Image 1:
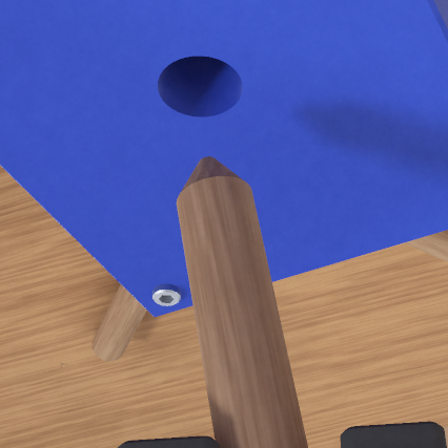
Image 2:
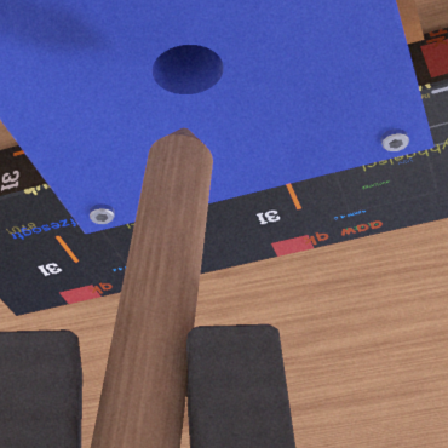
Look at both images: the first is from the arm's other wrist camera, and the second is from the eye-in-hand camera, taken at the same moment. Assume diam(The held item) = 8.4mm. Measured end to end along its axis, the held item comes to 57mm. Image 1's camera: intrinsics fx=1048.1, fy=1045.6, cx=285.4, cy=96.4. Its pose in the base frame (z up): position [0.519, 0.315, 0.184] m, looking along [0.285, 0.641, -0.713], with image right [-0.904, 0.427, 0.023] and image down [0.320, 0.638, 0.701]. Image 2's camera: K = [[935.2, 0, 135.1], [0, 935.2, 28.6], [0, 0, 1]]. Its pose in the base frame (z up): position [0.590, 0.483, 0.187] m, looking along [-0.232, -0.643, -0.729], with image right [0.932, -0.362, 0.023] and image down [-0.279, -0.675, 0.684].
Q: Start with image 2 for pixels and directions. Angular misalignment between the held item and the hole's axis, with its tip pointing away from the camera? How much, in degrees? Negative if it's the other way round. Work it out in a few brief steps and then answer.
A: If it were straight, the held item would be seen about 50° from end-on
It's seen about 42° from end-on
Its back end leans 50 - 42 = 8° towards the camera, so its tip points away from the camera
Answer: 8

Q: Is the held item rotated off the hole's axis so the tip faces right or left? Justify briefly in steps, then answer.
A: Tip at [184, 133]
30 mm back along its center line: [155, 318]
If it were straight, that would be at [201, 341]
The difference has a component of 42.5 px left
At about 9.18 px/mm, that's 42.5 / 9.18 = 4.6 mm
Its back end leans asin(4.6 / 30) = 9° that way, so its tip points right
Answer: Right

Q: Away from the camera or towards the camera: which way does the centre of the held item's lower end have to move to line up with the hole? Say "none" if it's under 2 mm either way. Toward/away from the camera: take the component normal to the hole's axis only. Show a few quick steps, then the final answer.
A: Image 2: tip at [184, 133], hole at [187, 70]
Image 1: tip at [207, 161], hole at [200, 87]
Let g be the gap along the axis, d the offset away from image 2's camera, and s the offset to the right in image 2
s ≈ -1.2 mm
In image 2 it looks 8.3 mm out along the axis: 0.72 g + 0.7 d = 8.3
In image 1 it looks 8.3 mm out along the axis: 0.7 g - 0.69 d + 0.18 s = 8.3
Solving: g = 11.8 mm, d = -0.3 mm
Answer: none
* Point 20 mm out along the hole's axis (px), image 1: [193, 216]
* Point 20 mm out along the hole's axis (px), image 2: [197, 182]
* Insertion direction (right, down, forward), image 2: [-0.02, -0.68, 0.73]
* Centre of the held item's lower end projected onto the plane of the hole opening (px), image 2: [179, 69]
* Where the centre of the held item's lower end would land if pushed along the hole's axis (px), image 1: [210, 88]
